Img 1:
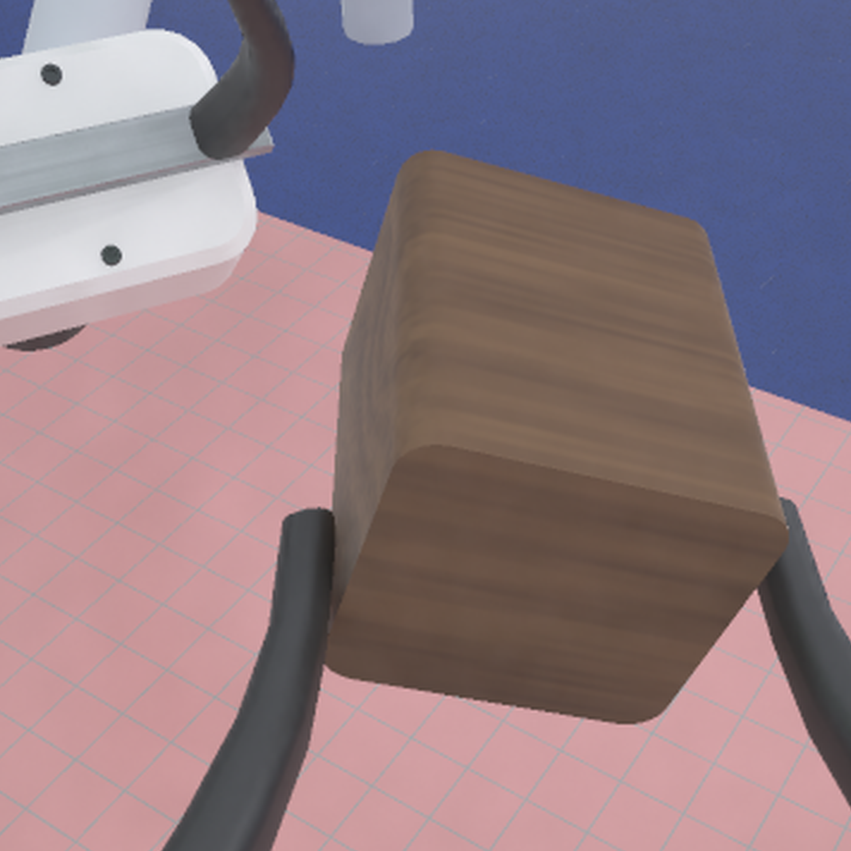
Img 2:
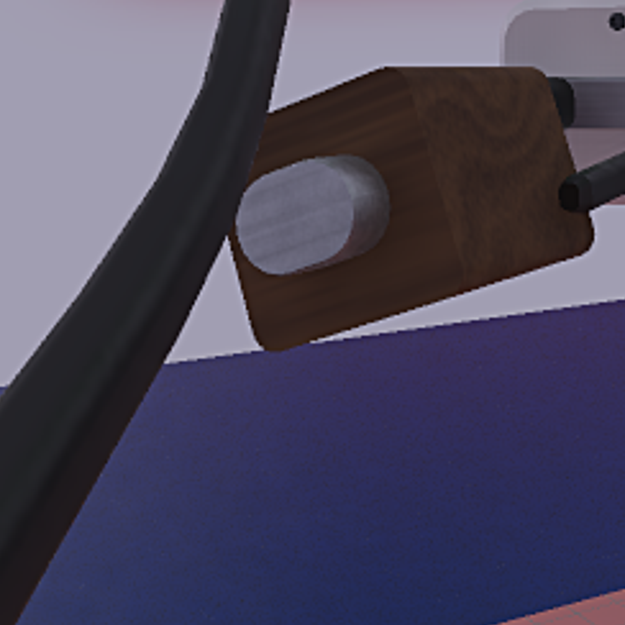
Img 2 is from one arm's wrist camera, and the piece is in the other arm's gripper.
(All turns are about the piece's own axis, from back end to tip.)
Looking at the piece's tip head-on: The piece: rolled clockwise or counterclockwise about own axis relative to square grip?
Counterclockwise
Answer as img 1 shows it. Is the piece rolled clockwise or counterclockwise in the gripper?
Clockwise
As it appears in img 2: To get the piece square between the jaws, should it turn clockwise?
Yes
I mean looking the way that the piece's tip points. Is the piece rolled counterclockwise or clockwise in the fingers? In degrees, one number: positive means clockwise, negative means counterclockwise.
19
